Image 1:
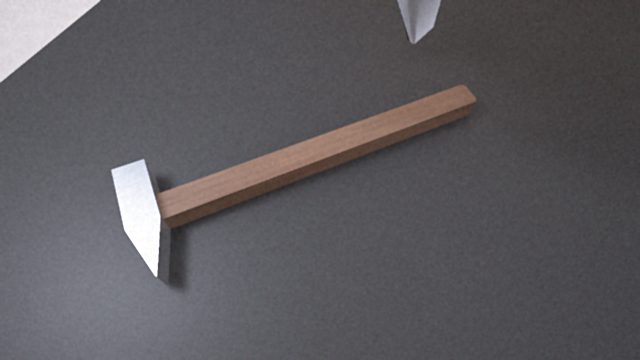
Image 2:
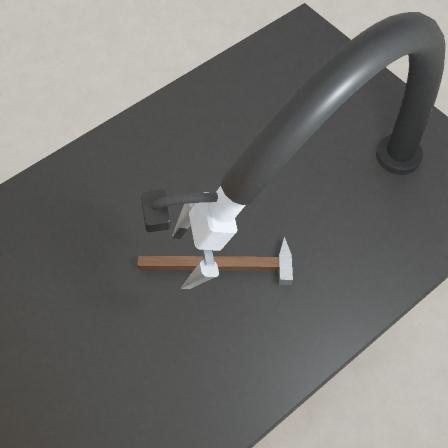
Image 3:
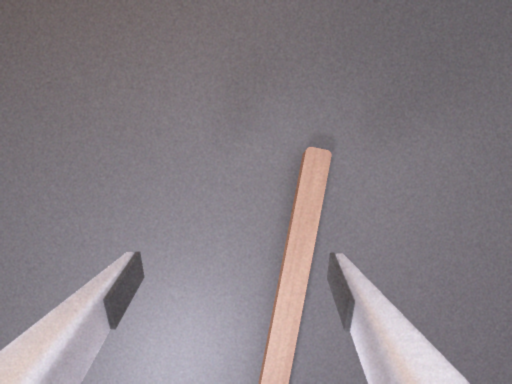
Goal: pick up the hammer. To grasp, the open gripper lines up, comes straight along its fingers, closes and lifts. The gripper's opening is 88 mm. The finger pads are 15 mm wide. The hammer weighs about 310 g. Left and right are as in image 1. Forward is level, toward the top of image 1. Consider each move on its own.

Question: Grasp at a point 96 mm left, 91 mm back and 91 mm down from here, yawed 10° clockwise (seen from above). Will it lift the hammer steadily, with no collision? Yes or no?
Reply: Yes

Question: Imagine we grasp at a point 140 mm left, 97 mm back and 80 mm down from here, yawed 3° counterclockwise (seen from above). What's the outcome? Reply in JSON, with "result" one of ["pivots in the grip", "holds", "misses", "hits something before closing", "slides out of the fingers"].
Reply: {"result": "slides out of the fingers"}

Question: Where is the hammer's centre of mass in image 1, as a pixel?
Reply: (177, 201)

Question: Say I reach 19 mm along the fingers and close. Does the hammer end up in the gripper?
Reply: No.

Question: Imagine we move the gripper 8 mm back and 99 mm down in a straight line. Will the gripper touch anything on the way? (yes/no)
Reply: yes

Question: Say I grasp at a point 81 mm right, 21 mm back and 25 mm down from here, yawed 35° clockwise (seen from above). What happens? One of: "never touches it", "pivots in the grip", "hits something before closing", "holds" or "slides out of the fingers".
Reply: never touches it

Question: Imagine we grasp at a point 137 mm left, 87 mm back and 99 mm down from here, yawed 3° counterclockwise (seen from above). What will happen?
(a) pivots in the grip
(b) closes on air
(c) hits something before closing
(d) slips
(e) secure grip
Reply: c

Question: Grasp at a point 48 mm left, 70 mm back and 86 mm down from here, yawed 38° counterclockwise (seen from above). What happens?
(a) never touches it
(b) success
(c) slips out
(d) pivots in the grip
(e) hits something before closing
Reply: c
